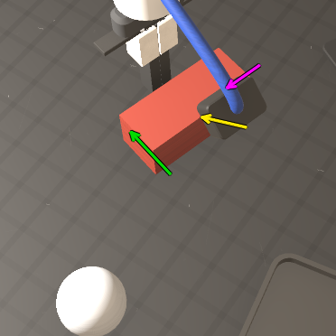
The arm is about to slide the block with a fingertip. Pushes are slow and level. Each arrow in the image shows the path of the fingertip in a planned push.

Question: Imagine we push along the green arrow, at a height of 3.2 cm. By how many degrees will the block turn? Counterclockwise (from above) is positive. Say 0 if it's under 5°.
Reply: -32
